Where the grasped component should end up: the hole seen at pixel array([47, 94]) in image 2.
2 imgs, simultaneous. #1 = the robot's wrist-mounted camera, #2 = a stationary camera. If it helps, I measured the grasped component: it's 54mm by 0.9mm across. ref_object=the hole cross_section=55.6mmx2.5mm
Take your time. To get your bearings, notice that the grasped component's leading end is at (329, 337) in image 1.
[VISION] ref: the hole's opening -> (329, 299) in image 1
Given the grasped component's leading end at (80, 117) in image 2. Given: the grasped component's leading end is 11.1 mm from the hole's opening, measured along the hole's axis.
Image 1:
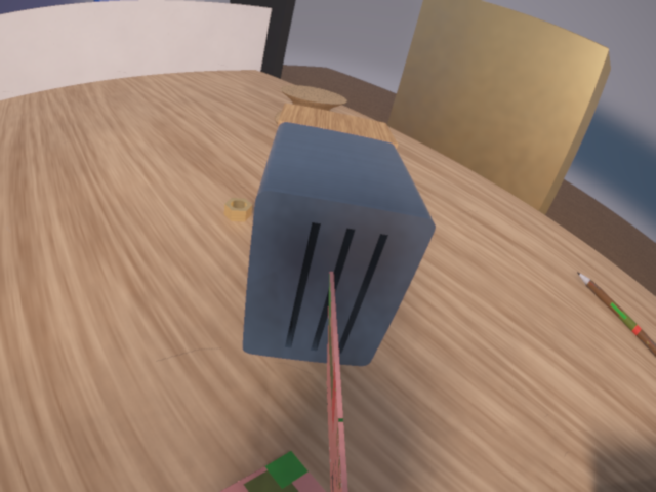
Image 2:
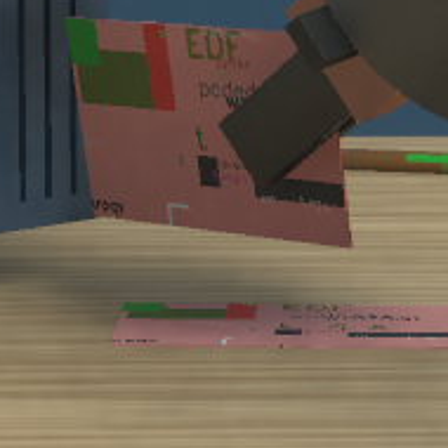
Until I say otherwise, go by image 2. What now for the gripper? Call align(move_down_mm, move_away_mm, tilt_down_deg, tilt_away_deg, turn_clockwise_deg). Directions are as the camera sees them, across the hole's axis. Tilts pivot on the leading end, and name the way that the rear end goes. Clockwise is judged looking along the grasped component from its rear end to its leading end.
align(-5.2, -1.6, 0, 0, 11)
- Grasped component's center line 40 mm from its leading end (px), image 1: (335, 462)
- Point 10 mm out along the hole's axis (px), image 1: (330, 323)
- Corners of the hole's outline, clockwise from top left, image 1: (346, 227), (355, 229), (316, 351), (310, 350)
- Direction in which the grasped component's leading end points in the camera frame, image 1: [-0.03, -0.59, 0.80]
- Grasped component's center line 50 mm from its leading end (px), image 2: (226, 131)
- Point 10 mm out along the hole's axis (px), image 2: (75, 97)
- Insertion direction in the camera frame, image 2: [-0.80, -0.12, 0.58]
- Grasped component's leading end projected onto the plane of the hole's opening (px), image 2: (50, 114)
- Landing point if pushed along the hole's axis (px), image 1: (328, 311)
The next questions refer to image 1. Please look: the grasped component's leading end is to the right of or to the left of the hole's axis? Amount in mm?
Left, 0.5 mm
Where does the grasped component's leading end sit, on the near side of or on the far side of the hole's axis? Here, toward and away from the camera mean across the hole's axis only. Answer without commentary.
Far side
